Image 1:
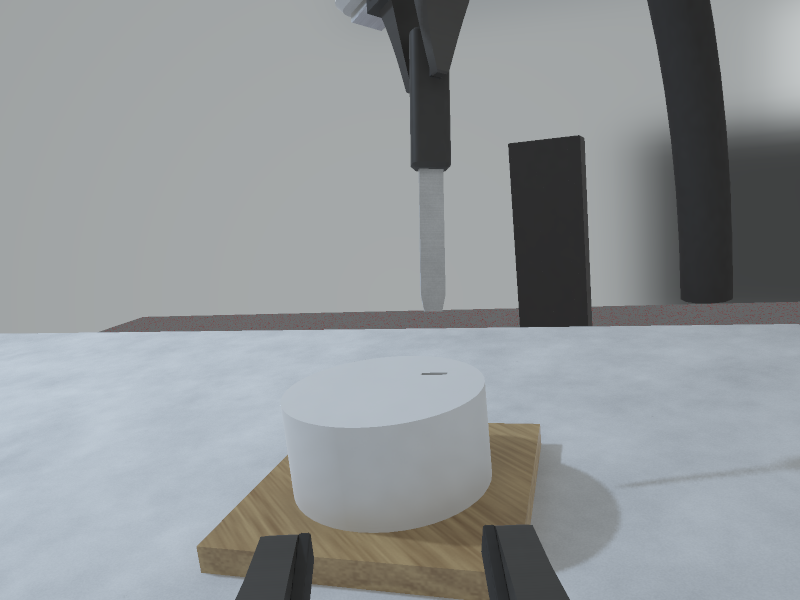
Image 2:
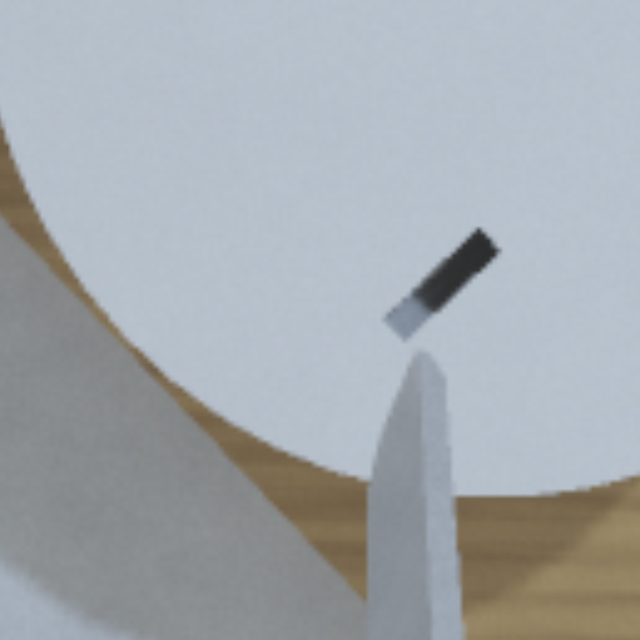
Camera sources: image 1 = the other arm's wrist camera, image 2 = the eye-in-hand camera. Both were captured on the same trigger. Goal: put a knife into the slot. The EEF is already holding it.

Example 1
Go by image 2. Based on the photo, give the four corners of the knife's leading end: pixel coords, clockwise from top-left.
(416, 348), (428, 352), (391, 440), (379, 436)
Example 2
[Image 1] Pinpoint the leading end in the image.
(433, 311)
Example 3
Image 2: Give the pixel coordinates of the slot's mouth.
(441, 285)
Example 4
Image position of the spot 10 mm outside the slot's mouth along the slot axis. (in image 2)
(421, 303)
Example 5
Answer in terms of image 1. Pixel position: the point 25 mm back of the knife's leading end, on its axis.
(432, 260)
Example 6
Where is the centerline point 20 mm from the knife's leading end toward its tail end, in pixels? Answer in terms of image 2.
(407, 505)
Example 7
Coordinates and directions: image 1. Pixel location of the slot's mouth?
(434, 373)
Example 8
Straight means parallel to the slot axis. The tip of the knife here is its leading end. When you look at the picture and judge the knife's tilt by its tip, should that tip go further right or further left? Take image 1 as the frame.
The tip should go further right.
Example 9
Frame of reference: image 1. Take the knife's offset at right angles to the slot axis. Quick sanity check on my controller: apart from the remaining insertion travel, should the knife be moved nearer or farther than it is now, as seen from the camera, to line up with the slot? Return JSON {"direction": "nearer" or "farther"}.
{"direction": "nearer"}
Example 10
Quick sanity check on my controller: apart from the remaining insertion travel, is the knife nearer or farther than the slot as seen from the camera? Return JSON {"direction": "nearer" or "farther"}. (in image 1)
{"direction": "farther"}
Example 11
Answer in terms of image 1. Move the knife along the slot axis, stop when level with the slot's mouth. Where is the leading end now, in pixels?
(438, 370)
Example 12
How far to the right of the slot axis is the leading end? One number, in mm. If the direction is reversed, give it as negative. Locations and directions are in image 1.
2
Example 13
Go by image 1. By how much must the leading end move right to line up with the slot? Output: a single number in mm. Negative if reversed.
-2
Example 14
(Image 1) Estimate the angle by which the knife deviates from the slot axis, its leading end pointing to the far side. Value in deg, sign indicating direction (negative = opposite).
-17
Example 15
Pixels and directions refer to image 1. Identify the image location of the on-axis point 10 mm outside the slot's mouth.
(432, 353)
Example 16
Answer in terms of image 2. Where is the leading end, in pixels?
(404, 395)
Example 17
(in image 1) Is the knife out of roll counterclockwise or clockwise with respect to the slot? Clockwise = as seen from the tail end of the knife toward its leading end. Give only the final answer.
counterclockwise
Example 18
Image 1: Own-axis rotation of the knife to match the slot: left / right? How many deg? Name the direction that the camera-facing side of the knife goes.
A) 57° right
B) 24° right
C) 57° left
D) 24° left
D
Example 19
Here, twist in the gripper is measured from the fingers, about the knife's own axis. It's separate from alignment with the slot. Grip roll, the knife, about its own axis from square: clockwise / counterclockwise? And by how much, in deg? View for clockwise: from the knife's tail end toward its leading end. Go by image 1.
23° clockwise
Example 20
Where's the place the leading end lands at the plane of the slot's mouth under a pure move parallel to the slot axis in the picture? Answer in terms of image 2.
(466, 330)
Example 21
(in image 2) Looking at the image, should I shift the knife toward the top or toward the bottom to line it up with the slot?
Shift it toward the top of the image.
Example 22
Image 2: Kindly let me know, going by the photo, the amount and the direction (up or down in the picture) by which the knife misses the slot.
Down, 4 mm
